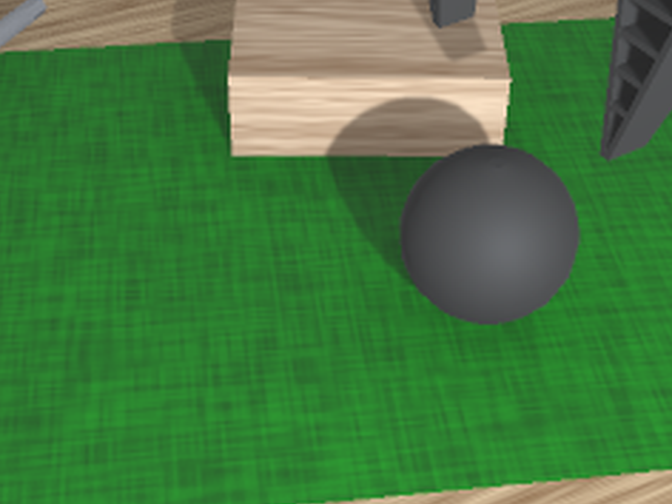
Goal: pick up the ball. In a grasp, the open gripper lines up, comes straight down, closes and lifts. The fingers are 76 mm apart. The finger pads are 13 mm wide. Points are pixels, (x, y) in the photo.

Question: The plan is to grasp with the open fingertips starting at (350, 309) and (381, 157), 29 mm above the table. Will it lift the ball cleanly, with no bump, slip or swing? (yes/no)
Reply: no
